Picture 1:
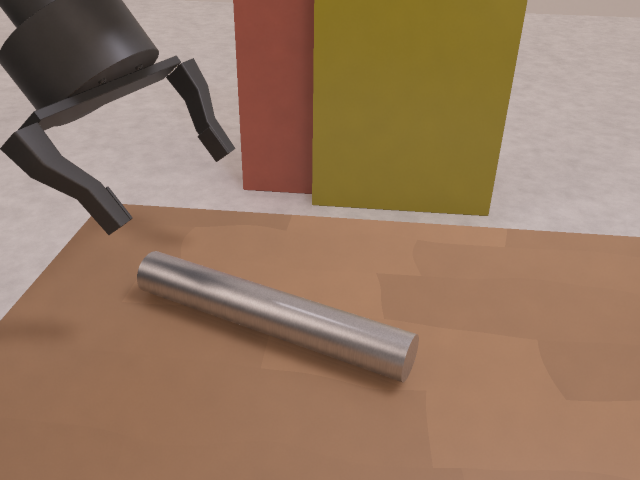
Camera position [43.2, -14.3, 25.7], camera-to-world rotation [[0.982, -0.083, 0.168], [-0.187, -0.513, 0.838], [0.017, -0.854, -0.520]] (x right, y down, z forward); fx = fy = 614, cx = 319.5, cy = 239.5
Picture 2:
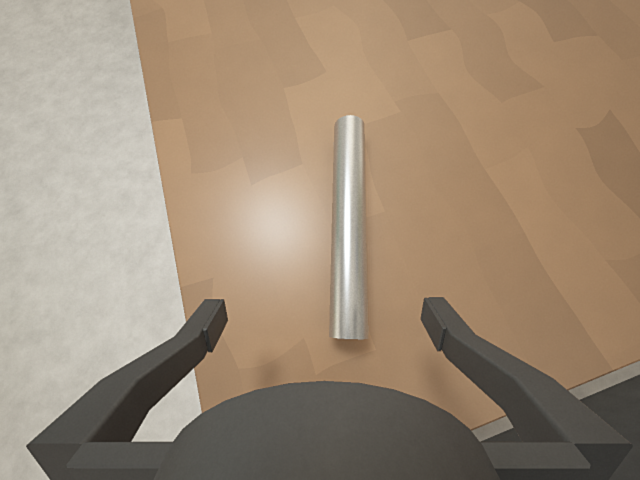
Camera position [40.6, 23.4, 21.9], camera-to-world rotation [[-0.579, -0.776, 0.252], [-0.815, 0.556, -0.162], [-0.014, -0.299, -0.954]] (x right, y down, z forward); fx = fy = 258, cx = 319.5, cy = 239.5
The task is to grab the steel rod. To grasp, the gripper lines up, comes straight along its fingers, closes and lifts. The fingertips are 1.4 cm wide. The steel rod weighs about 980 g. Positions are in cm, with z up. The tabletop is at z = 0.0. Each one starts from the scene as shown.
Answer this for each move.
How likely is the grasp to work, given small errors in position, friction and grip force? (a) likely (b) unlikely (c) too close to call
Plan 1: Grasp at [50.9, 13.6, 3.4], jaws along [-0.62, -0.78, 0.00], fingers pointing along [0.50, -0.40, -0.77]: b
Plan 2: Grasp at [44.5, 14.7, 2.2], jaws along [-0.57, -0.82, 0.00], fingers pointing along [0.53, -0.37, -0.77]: c
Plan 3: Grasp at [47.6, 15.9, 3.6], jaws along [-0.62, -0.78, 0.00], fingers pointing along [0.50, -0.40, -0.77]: b
